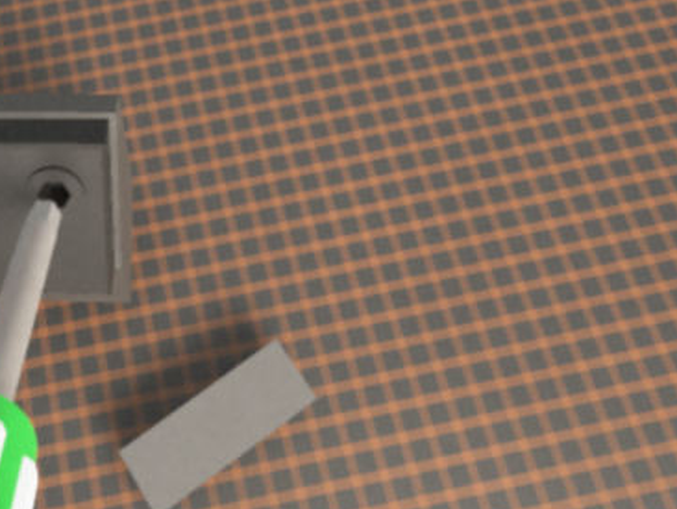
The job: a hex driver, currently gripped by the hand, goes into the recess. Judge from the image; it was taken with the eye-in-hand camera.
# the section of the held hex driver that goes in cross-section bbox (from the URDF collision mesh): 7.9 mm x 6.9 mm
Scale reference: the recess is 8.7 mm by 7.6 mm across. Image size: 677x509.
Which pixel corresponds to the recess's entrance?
(54, 195)
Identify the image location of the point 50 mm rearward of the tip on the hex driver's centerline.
(9, 330)
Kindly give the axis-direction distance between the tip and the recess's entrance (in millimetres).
9 mm
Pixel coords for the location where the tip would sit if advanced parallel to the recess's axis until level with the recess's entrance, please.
(49, 192)
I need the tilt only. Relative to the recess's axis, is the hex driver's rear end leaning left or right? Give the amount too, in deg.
left, 2 degrees
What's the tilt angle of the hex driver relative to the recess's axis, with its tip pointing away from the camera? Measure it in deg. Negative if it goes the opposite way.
9
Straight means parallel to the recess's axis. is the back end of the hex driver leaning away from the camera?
no
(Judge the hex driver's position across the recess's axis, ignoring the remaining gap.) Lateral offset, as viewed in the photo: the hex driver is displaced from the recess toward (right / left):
Left
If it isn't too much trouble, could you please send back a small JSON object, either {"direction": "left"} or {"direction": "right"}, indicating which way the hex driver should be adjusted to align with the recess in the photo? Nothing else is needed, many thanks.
{"direction": "right"}
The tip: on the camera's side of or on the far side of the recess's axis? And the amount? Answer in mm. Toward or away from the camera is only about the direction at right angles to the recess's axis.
0 mm
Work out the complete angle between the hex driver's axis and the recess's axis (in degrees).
9 degrees
